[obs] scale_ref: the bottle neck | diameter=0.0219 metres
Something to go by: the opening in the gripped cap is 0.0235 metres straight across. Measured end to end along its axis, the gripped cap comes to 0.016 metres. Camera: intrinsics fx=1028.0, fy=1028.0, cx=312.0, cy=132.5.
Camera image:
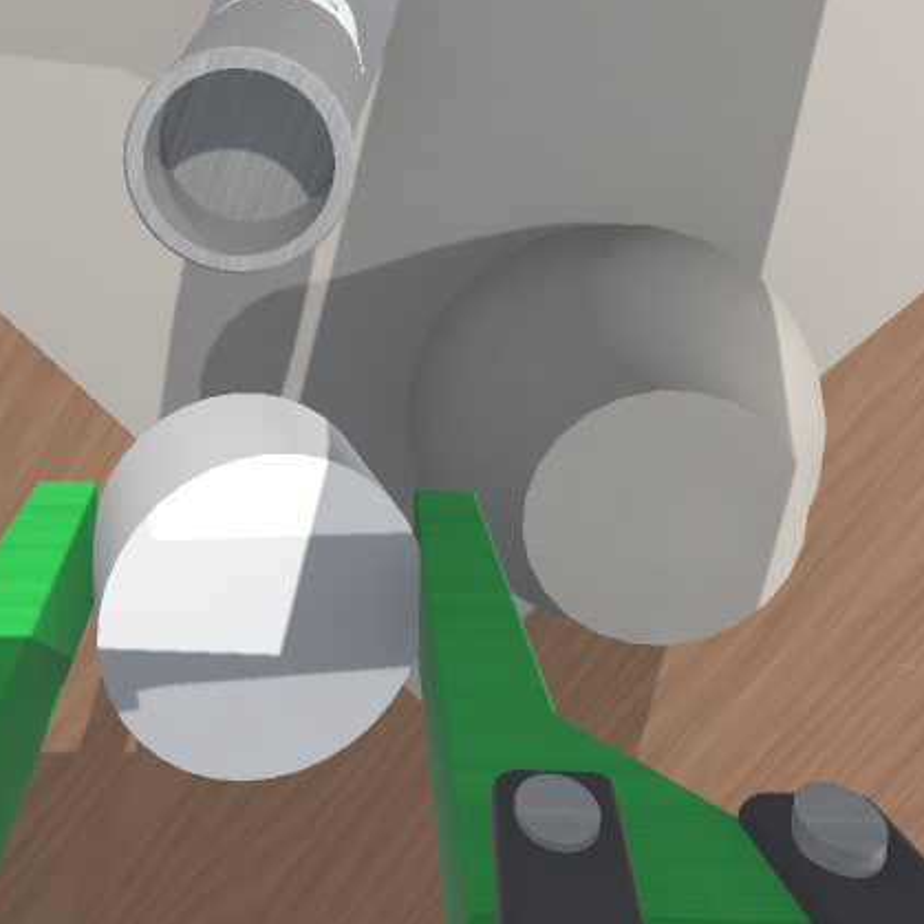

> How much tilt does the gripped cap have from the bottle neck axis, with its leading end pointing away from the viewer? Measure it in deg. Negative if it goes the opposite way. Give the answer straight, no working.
11
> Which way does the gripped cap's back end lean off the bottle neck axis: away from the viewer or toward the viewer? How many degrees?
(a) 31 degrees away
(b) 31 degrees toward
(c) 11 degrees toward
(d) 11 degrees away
c
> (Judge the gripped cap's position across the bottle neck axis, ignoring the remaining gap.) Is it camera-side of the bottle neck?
No.
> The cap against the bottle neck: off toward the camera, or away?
away
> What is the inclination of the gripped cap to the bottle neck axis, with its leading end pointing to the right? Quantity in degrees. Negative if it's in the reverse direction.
-13
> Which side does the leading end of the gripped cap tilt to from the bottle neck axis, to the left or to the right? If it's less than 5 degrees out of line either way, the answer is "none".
Left
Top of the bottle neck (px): (238, 163)
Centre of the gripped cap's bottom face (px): (236, 531)
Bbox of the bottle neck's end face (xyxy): [127, 51, 351, 271]
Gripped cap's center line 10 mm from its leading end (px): (255, 582)
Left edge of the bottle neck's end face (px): (129, 136)
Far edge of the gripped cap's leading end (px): (208, 668)
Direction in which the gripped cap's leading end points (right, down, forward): [-0.24, -0.07, 0.97]
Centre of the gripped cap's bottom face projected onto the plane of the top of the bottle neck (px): (241, 503)
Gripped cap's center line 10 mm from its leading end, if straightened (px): (224, 598)
